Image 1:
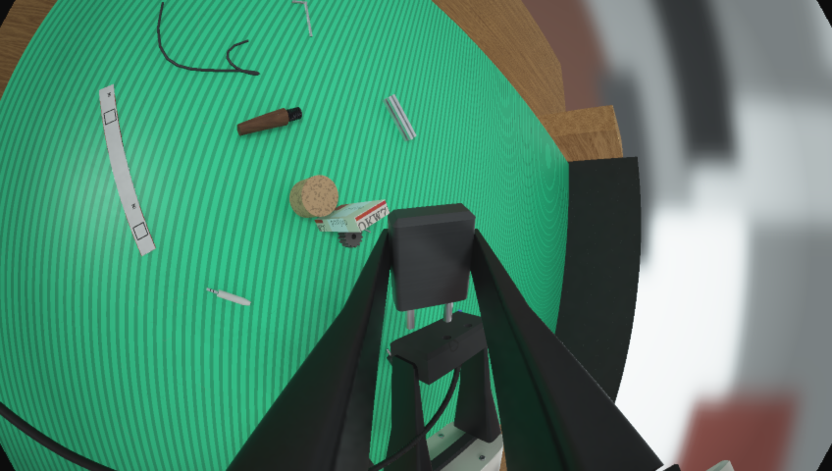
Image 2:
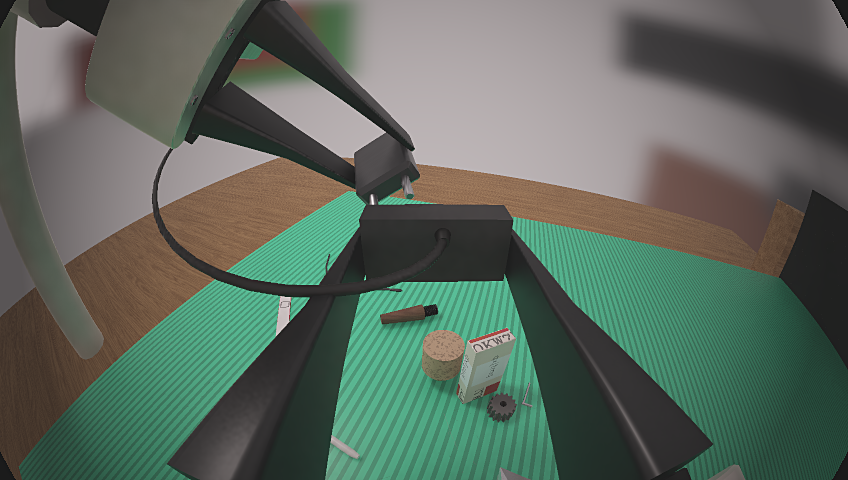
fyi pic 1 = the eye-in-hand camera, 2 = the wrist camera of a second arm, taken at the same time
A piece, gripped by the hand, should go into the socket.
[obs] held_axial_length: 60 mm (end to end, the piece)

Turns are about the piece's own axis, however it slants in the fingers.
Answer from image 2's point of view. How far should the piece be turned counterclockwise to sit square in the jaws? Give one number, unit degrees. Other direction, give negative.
+14.7
